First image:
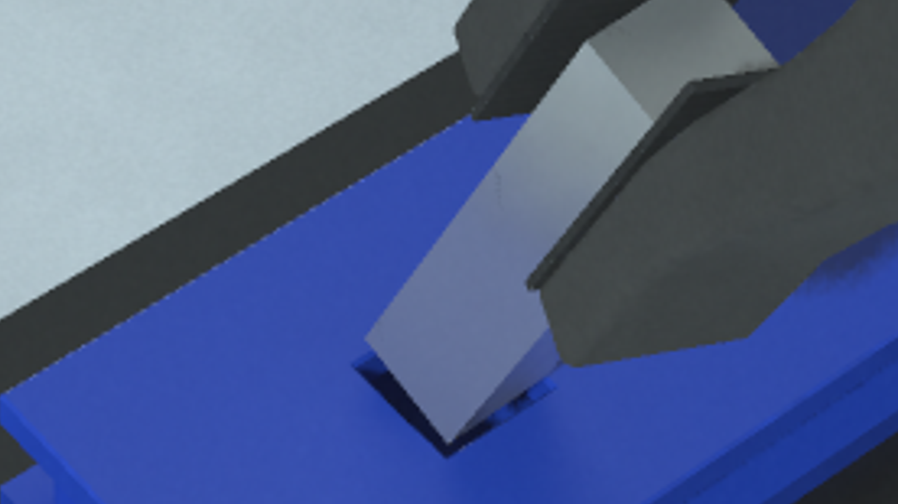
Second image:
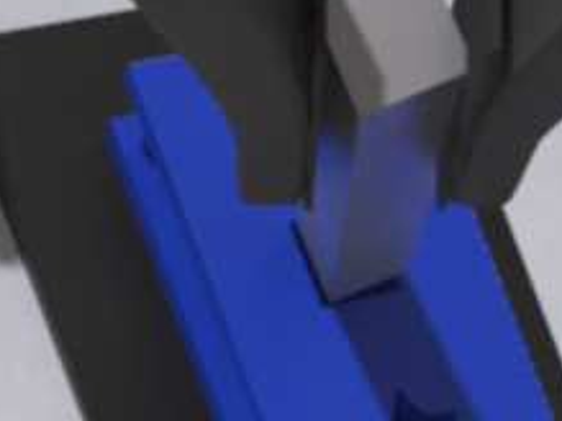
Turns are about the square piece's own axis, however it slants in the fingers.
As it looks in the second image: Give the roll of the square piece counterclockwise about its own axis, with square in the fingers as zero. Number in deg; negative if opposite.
23

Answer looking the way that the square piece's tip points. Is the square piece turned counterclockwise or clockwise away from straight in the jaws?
counterclockwise

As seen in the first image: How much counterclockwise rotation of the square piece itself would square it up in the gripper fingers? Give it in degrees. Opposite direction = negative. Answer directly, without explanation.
-23

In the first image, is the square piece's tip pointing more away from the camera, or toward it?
away
